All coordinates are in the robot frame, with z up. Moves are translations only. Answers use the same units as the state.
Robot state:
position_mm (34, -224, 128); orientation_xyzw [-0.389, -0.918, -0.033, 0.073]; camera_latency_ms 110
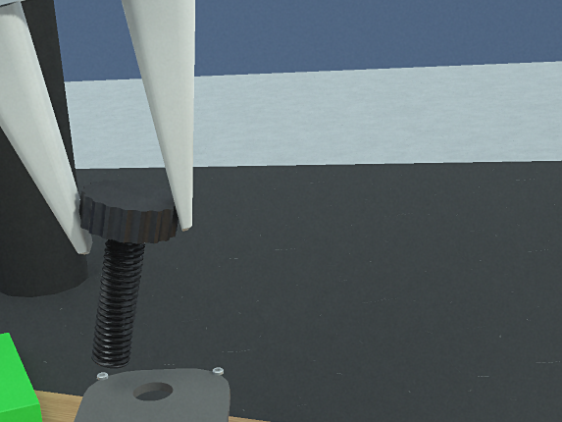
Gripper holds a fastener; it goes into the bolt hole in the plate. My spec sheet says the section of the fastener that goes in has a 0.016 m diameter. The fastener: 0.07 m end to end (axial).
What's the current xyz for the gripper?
(34, -224, 128)
